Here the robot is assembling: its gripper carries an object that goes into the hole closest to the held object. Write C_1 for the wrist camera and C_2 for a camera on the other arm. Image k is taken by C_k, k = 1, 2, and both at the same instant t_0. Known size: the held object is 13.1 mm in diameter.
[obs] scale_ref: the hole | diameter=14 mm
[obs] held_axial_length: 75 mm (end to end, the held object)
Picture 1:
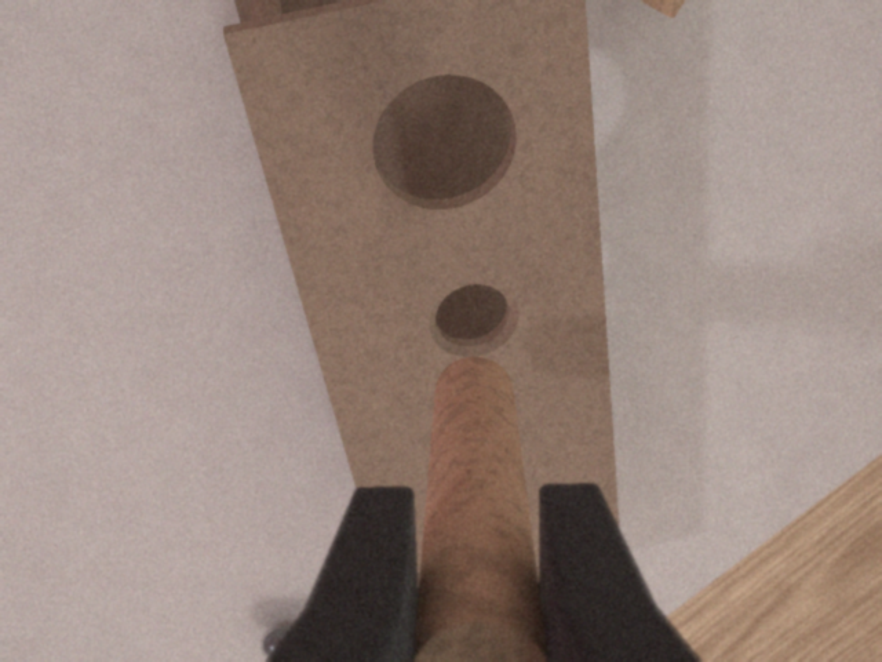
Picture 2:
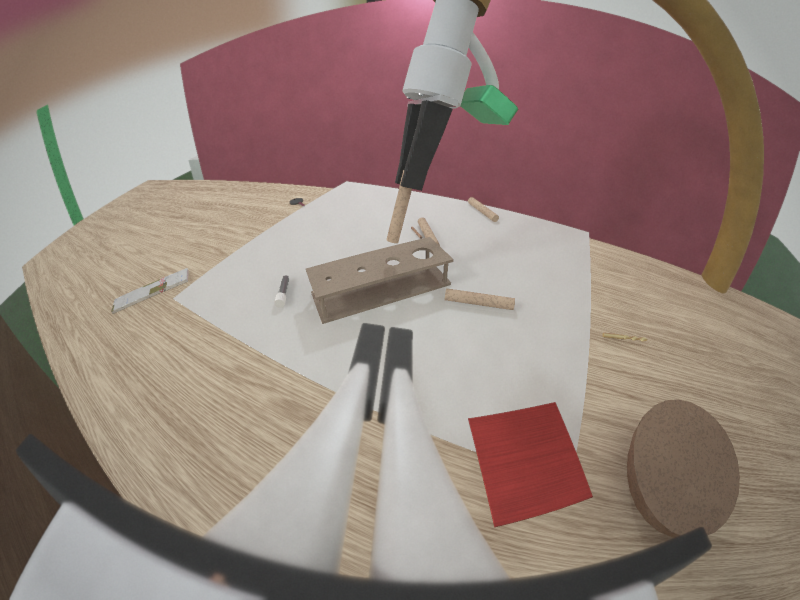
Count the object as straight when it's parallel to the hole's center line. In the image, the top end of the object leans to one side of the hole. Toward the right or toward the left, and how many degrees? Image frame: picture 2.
Toward the right, 15.5°
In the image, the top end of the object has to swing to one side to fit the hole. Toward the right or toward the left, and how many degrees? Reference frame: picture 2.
Toward the left, 15.5°
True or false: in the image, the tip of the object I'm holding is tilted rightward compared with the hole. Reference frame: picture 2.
False
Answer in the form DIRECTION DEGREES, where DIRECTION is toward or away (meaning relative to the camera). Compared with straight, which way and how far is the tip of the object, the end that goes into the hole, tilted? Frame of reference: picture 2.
toward 14.4
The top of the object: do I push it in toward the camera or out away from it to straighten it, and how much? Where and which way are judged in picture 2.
In toward the camera, 14.4 degrees
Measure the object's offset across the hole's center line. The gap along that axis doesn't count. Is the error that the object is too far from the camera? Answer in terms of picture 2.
Yes
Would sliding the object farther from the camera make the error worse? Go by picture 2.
Yes
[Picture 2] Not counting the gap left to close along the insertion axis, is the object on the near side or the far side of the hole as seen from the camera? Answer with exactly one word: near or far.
far
